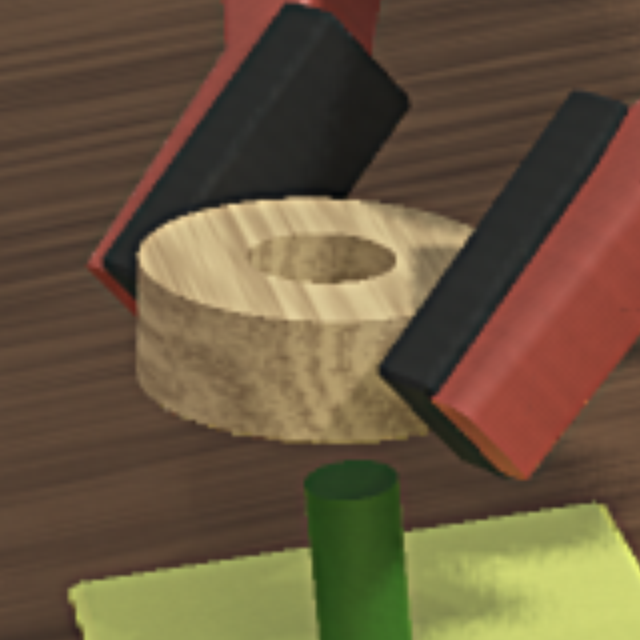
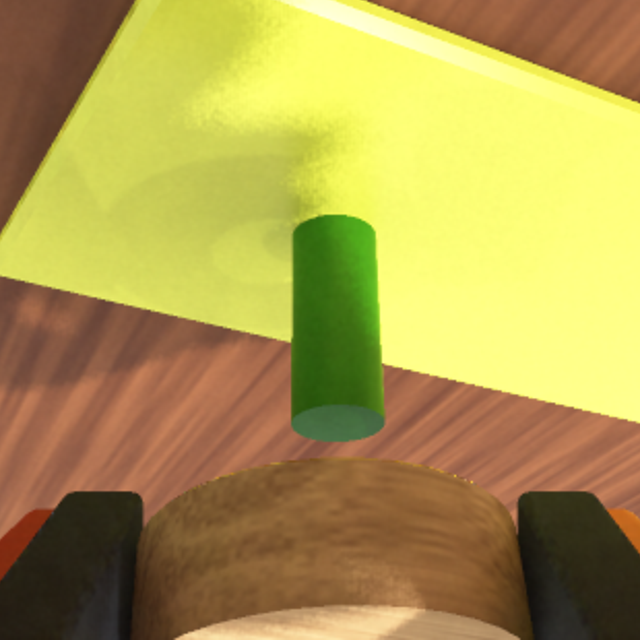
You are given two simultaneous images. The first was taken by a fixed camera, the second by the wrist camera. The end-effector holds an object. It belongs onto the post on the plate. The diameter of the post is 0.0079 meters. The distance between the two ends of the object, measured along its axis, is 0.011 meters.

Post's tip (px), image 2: x=338, y=424
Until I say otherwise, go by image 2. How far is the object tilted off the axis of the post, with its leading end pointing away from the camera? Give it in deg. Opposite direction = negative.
7
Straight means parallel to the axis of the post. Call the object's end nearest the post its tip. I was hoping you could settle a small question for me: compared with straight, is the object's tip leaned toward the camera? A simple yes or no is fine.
No
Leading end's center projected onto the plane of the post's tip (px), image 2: x=325, y=431
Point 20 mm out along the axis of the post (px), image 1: x=331, y=261
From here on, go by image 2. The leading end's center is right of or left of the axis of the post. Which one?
Left
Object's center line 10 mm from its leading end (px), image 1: x=321, y=264
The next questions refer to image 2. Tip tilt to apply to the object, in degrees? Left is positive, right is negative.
-2°
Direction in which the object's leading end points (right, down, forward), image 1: [0.01, 0.93, 0.37]
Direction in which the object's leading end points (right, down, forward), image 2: [-0.04, -0.72, 0.69]
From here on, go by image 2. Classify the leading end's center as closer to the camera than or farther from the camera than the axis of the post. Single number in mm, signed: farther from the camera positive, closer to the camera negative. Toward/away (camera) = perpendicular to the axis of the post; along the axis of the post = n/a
2
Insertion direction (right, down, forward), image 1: [0.12, 0.91, 0.40]
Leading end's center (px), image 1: x=318, y=377
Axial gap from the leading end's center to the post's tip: 10 mm
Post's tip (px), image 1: x=351, y=480
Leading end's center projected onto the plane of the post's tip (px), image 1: x=328, y=482
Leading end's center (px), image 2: x=327, y=547
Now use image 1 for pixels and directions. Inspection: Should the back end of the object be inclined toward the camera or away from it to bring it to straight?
The back end should be inclined 3° toward the camera.
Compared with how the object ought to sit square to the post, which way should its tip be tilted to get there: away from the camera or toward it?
Away from the camera
